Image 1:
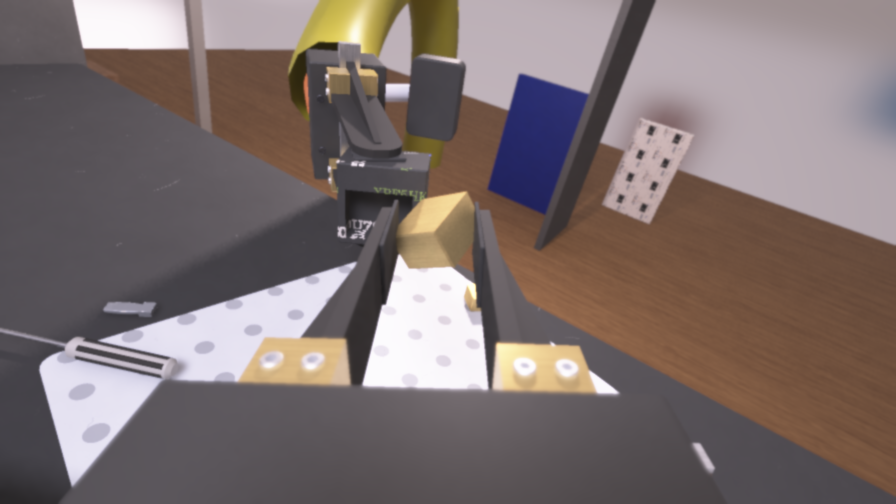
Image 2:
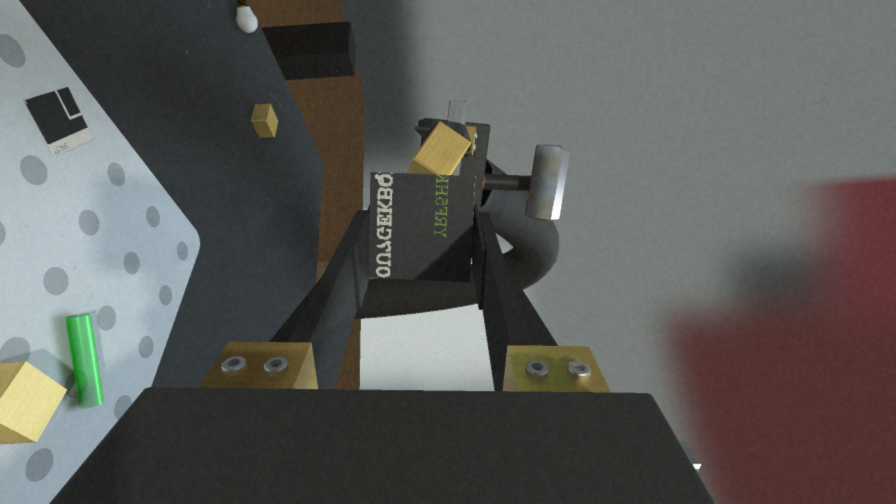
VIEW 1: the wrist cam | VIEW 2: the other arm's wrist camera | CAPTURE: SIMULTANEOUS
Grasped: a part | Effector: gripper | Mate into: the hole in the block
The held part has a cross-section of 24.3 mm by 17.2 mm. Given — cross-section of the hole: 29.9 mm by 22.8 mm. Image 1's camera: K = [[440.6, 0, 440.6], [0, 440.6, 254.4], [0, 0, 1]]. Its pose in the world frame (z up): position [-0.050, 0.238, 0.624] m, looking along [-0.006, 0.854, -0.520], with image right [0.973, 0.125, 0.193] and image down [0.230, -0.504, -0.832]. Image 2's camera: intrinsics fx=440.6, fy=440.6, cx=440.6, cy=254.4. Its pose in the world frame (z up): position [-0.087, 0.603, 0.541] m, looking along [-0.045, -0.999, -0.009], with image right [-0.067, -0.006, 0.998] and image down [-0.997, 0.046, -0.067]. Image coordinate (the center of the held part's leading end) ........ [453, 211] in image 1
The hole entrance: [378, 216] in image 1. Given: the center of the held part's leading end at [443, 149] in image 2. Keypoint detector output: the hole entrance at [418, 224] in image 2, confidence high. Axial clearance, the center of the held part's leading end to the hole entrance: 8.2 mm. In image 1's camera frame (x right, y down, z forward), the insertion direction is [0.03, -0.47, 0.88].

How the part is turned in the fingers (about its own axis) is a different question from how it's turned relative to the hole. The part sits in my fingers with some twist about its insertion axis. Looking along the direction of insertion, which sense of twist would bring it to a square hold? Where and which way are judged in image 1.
Clockwise

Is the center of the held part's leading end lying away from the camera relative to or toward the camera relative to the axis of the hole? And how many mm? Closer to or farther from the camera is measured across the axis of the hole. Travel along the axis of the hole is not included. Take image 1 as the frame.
13 mm toward

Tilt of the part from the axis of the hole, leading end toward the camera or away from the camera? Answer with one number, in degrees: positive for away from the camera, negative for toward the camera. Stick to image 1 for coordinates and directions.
-23.1

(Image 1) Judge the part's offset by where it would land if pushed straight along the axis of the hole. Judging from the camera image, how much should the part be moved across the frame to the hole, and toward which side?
31 mm toward the left

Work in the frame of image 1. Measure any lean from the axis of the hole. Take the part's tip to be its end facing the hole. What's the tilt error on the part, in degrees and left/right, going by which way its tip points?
22.8° right

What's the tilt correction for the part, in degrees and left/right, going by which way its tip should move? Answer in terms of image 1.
22.8° left

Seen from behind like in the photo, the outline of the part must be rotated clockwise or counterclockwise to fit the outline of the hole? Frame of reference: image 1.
clockwise

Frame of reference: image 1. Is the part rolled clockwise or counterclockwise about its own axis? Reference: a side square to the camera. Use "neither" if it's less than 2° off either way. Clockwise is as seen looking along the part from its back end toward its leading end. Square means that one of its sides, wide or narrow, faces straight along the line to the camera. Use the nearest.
Clockwise
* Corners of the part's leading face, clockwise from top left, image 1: [424, 199], [467, 192], [482, 224], [440, 229]
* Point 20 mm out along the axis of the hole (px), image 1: [370, 235]
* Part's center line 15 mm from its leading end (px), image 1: [435, 232]
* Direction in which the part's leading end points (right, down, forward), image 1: [0.48, -0.63, 0.61]
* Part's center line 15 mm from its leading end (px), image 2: [434, 166]
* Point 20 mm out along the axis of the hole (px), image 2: [422, 222]
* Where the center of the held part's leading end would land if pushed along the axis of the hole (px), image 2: [442, 147]
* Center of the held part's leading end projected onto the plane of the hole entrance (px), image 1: [453, 204]

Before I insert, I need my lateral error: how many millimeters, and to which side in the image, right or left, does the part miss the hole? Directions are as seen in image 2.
10 mm, right

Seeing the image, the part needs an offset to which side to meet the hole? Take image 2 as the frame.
The left
